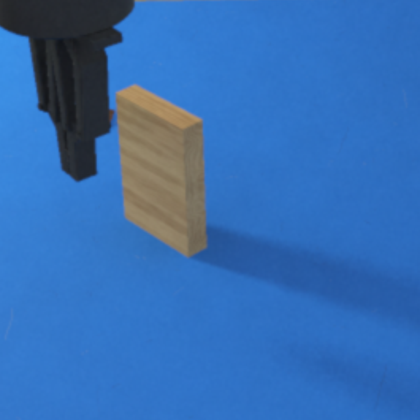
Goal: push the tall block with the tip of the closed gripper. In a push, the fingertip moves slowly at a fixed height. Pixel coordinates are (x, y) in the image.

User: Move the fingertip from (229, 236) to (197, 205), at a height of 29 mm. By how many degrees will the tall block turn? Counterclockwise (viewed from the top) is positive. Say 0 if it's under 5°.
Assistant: 6
